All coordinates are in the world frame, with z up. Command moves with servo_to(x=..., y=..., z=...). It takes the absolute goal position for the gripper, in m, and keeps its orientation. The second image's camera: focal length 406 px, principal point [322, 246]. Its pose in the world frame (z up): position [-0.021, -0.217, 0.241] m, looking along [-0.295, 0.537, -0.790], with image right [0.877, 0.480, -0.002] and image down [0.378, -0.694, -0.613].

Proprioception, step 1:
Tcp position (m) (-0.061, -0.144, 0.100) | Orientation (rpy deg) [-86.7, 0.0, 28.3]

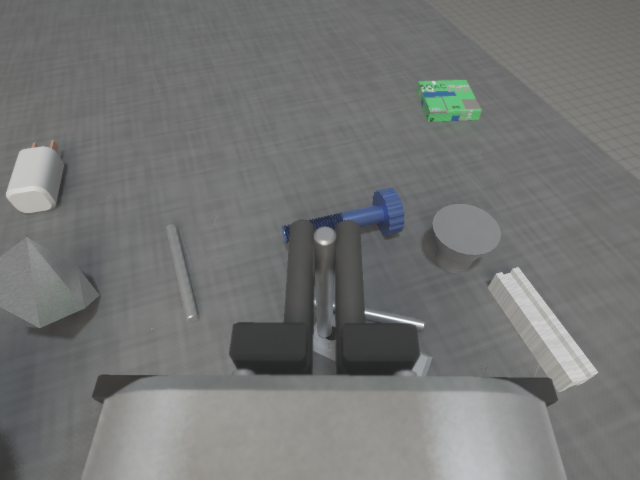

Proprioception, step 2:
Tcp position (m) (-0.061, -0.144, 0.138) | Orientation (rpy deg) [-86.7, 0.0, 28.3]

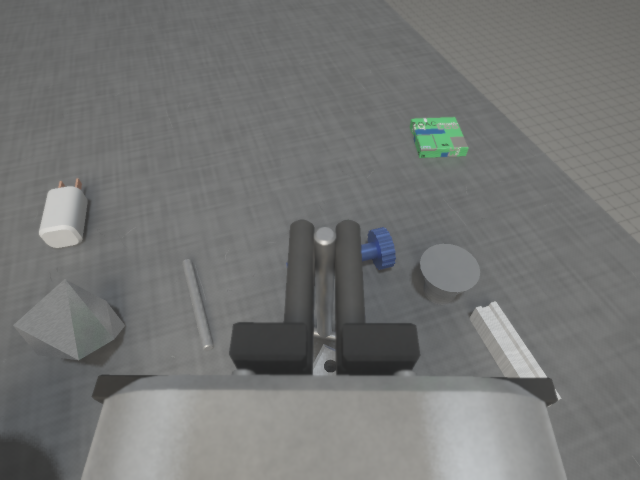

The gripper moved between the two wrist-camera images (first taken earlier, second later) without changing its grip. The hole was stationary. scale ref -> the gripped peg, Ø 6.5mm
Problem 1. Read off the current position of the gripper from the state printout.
(-0.061, -0.144, 0.138)
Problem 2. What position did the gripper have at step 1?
(-0.061, -0.144, 0.100)
